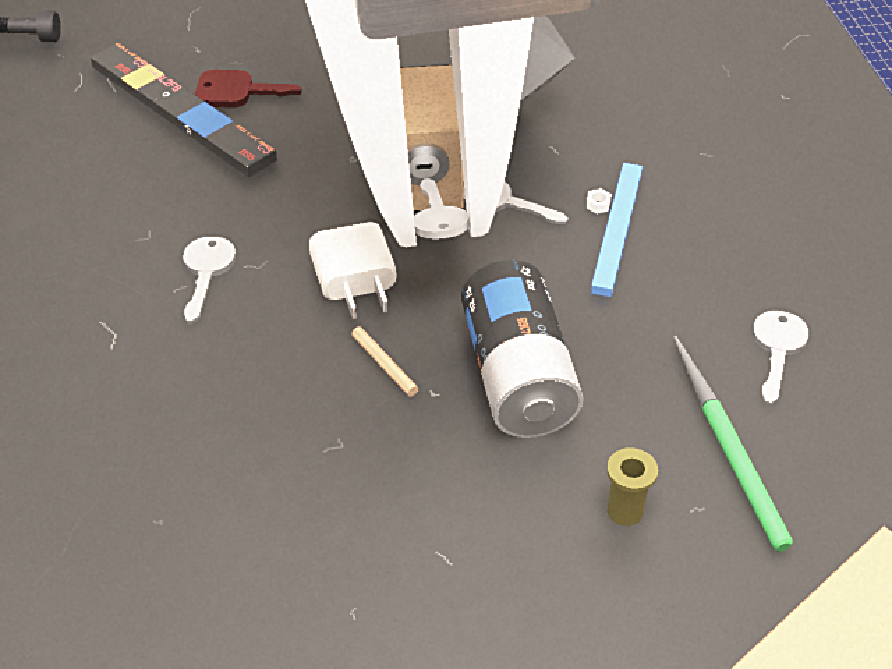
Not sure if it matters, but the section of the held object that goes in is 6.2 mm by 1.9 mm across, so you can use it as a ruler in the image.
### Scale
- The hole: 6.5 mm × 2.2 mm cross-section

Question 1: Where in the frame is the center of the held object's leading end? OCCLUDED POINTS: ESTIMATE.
x=426, y=181
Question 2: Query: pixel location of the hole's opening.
x=424, y=166
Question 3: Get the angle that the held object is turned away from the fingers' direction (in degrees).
90.0°
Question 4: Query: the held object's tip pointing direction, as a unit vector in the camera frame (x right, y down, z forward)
[-0.16, -0.50, 0.85]
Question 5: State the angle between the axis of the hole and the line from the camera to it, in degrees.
39.7°
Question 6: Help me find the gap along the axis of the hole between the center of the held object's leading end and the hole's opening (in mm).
4.9 mm
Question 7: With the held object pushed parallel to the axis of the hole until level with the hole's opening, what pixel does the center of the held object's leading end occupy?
x=424, y=173
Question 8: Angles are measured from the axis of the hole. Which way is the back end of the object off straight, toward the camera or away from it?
Toward the camera, by 15.4°.
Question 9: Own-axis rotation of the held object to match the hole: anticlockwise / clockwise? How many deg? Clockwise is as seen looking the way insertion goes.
Hard to tell from this view: somewhere between 22.0° clockwise and 6.0° anticlockwise. A closer look or another angle would help.
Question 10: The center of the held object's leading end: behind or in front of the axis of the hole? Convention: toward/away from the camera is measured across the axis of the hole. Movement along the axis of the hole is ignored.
Behind
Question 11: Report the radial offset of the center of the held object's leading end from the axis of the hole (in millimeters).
3.6 mm
